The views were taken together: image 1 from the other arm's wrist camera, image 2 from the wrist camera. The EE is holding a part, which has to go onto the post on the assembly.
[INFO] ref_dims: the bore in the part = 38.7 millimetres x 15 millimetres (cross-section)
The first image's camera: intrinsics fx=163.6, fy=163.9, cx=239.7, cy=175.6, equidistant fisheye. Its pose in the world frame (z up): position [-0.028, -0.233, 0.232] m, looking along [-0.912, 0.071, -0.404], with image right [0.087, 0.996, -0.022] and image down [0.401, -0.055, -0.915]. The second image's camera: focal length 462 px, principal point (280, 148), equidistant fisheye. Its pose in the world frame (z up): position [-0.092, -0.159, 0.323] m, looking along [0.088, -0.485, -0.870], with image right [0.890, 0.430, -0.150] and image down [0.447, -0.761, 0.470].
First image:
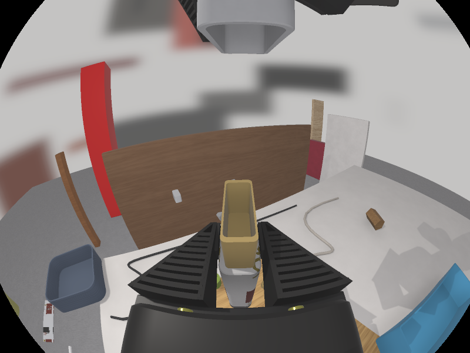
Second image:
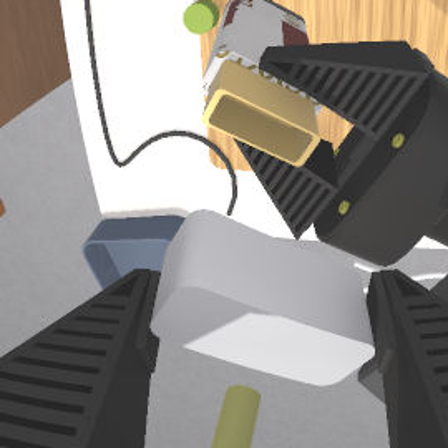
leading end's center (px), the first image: (245, 44)
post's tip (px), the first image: (238, 205)
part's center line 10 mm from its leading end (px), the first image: (245, 14)
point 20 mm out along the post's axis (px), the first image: (238, 165)
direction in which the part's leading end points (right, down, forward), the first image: [0.00, 0.82, 0.57]
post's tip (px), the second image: (261, 129)
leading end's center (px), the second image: (266, 268)
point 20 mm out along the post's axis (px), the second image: (260, 165)
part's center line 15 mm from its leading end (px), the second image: (266, 325)
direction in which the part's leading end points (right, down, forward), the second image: [-0.02, -0.54, 0.84]
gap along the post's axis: 60.7 mm
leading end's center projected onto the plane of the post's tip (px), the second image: (267, 125)
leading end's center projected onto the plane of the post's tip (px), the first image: (244, 206)
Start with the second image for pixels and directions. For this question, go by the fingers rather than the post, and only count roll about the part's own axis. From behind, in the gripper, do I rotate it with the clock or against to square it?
against
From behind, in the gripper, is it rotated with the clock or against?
with
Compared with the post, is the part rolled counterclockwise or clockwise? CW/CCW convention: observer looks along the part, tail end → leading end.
clockwise
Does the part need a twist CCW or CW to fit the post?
It needs a 2° twist CCW.
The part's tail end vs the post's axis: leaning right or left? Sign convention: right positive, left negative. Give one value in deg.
0
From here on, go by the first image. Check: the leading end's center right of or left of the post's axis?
right
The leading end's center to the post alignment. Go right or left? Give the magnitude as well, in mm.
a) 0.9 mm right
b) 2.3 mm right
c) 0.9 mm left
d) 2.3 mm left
d
